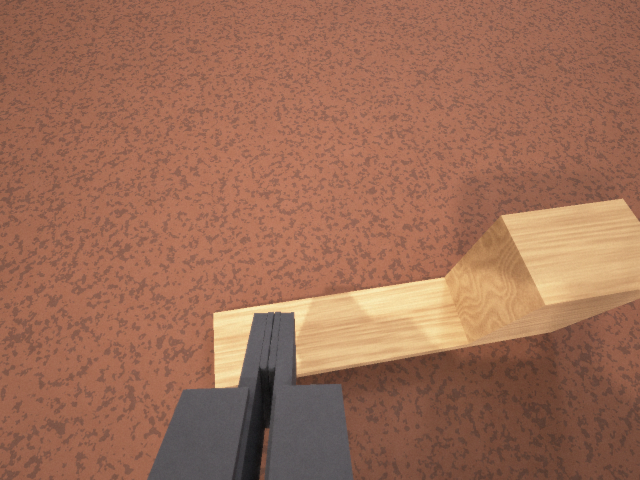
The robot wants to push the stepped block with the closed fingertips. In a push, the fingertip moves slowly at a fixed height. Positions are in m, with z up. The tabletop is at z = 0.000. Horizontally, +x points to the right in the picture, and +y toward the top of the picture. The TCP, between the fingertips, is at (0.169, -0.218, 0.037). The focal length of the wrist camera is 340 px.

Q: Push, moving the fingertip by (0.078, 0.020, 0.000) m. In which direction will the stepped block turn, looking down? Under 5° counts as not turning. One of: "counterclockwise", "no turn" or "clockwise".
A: no turn

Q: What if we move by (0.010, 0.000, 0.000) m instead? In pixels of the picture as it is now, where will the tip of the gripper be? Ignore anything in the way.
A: (306, 339)

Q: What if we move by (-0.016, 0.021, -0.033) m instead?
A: (249, 305)

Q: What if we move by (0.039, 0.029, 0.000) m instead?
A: (388, 258)

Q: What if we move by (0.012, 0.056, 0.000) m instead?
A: (314, 196)

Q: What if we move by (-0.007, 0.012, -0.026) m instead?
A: (266, 322)
